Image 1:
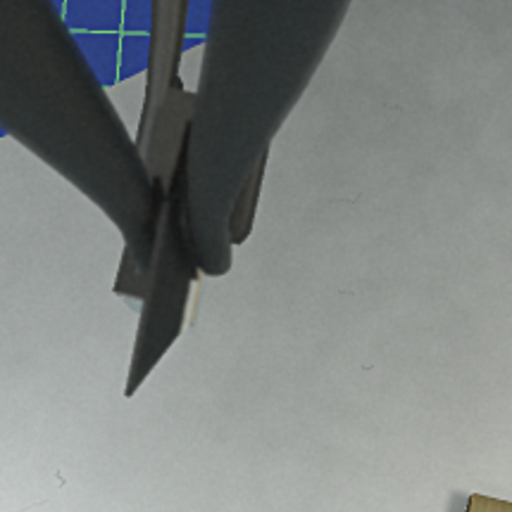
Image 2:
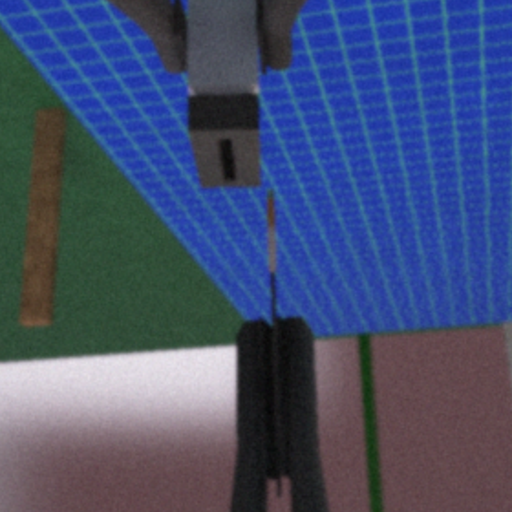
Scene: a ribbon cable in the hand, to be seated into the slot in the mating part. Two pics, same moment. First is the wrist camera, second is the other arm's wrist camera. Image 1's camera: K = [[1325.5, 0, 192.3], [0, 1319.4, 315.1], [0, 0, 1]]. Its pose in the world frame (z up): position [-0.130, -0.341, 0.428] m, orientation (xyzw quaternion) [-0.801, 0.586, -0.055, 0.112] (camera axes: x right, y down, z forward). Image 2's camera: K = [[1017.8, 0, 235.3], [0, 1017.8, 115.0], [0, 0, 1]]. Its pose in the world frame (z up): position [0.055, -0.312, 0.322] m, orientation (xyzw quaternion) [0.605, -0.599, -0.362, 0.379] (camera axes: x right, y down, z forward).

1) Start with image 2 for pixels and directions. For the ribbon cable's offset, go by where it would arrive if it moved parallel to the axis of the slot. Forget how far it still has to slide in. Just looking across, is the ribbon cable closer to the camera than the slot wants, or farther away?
farther away
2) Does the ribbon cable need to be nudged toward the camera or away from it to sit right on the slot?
Toward it
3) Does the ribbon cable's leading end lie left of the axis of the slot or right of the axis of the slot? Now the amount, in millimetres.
Right, 6.1 mm
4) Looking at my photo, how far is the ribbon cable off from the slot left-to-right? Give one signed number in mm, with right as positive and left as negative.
+6.1 mm
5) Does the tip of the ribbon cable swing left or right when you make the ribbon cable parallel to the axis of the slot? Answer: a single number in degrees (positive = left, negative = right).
-1
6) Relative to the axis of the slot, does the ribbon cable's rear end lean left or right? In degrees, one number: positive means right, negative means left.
1
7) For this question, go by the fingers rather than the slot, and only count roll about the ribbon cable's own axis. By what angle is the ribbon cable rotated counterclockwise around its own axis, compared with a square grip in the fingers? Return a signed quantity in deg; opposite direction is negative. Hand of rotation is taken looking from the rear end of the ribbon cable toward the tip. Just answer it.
-14
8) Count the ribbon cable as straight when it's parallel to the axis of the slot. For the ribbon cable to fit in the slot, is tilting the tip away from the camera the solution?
Yes
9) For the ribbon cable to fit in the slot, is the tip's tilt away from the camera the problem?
No
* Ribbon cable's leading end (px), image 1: [205, 243]
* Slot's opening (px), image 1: [173, 196]
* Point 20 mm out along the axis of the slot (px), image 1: [157, 161]
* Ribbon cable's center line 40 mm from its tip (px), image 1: [147, 299]
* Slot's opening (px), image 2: [227, 161]
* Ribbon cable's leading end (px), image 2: [270, 193]
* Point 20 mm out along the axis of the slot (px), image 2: [229, 302]
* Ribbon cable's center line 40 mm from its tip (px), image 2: [278, 467]
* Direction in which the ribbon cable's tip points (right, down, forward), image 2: [-0.03, -1.00, 0.01]
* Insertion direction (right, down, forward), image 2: [-0.01, -0.94, 0.33]
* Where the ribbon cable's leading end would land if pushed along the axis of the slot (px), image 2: [270, 171]
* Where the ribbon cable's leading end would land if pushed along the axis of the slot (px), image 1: [207, 247]
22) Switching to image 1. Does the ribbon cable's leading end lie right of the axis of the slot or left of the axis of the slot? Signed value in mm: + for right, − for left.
4.4
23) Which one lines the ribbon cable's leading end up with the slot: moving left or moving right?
Left
